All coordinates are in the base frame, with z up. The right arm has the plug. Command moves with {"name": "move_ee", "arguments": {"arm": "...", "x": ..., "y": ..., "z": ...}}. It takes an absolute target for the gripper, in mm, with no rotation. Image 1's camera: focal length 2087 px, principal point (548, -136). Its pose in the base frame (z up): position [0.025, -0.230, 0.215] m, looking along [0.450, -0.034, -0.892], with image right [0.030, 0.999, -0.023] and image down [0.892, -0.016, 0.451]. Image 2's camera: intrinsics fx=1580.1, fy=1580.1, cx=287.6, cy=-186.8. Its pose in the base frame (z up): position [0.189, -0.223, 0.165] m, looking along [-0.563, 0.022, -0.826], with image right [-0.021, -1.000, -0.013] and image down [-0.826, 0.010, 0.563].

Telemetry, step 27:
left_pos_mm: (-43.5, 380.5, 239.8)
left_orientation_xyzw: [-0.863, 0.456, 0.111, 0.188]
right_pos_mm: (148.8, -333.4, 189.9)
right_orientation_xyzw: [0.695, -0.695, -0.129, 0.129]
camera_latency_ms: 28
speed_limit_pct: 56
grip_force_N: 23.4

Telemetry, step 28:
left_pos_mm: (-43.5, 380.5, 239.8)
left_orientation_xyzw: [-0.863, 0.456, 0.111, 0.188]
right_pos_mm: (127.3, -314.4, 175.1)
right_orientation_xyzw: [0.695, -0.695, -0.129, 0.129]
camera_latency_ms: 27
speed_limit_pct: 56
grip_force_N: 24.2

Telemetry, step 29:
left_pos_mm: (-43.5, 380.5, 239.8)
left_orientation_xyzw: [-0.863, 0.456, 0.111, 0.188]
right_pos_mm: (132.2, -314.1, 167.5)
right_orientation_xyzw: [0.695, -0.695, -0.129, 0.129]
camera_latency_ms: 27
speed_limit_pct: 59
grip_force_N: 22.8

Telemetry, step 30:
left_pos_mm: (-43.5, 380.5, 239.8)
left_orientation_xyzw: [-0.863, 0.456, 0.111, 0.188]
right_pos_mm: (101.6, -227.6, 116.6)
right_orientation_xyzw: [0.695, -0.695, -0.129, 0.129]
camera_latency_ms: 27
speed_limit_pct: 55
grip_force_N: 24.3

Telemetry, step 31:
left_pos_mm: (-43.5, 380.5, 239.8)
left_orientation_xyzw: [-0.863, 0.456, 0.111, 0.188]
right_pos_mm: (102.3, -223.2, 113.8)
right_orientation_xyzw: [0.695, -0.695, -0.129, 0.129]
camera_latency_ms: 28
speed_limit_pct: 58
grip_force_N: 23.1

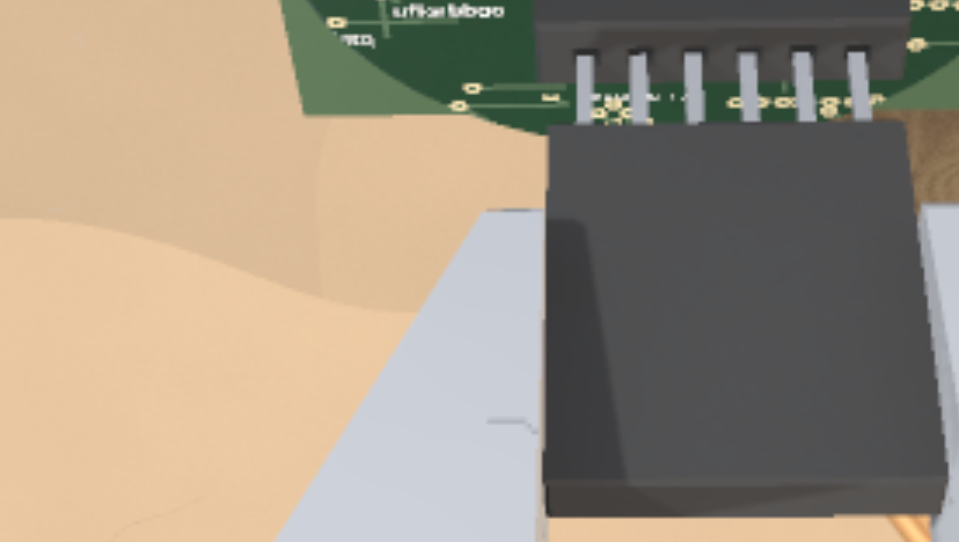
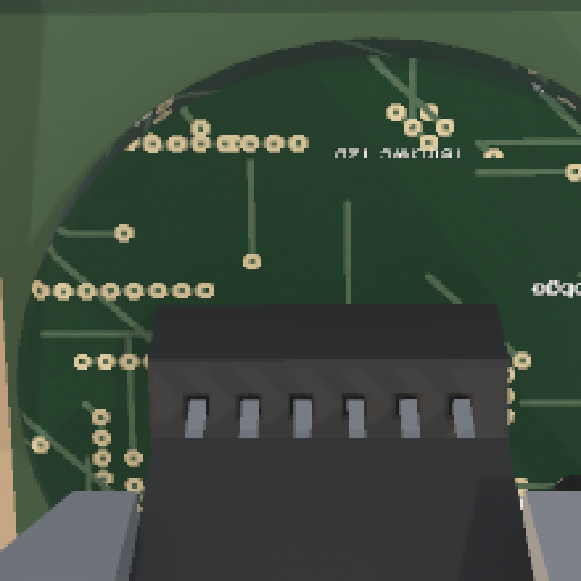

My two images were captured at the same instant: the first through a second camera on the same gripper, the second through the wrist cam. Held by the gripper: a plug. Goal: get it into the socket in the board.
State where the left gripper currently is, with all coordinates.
(-43.5, 380.5, 239.8)
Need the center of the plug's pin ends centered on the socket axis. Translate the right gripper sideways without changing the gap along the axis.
{"name": "move_ee", "arguments": {"arm": "right", "x": 102.2, "y": -223.1, "z": 113.8}}
